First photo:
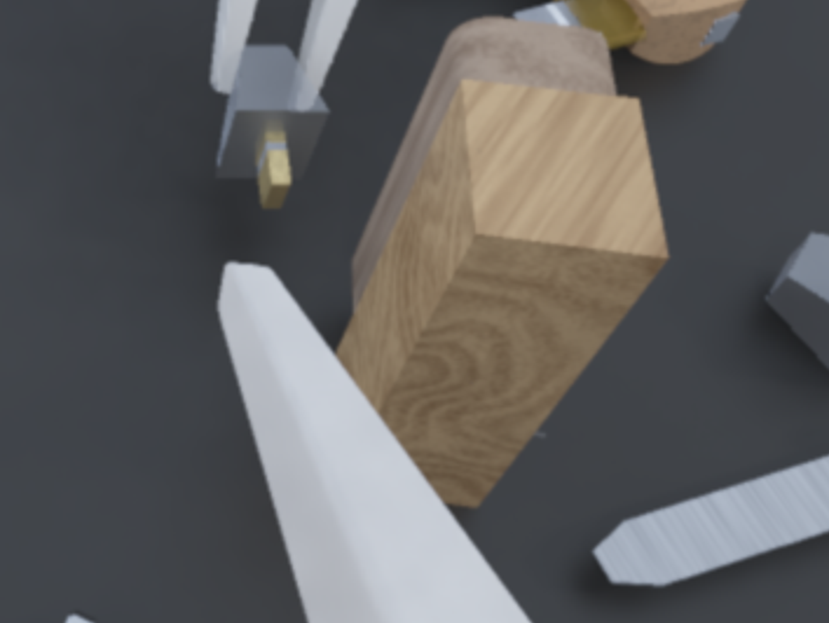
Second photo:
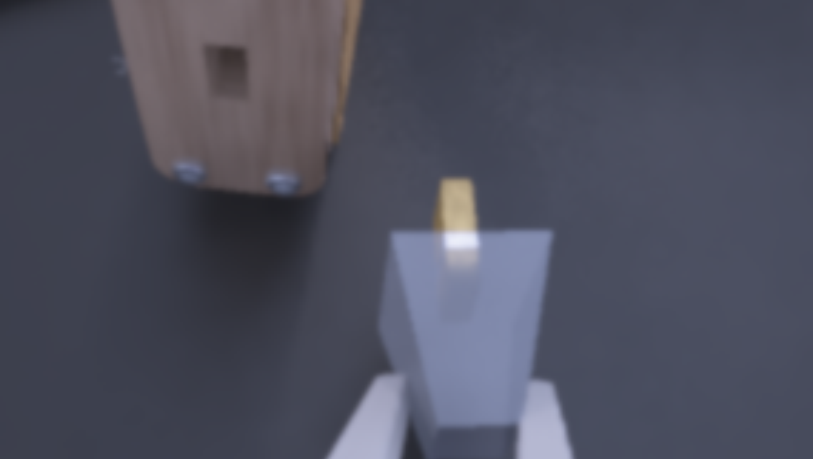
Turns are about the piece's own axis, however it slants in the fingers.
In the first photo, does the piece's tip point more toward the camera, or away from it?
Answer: toward

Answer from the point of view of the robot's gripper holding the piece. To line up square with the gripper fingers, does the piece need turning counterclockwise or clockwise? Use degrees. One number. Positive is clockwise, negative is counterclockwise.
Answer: -10
